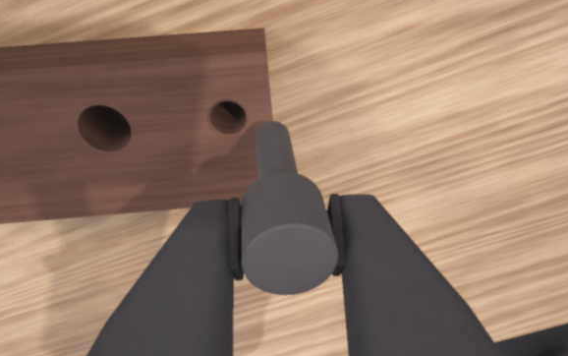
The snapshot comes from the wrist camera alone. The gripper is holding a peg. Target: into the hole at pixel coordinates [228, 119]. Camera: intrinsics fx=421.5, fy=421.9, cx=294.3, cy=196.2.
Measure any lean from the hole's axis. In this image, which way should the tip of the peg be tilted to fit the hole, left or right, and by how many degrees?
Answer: Right, 2 degrees
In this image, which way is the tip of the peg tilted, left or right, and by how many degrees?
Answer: Left, 2 degrees
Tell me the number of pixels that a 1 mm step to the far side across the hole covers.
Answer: 3.2
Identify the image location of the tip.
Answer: (272, 136)
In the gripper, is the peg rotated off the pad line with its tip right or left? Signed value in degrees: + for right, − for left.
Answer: -4
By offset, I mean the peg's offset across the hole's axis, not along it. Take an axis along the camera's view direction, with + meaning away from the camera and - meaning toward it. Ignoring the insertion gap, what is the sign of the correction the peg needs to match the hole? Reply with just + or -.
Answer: -
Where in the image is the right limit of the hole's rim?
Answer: (246, 120)
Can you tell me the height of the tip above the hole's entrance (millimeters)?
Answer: 8 mm
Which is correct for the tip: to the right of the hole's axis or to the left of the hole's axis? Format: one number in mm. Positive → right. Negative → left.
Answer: +13
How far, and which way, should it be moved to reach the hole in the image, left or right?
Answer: 13 mm left
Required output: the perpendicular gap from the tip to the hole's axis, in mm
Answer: 13 mm
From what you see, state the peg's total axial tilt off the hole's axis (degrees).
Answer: 2°
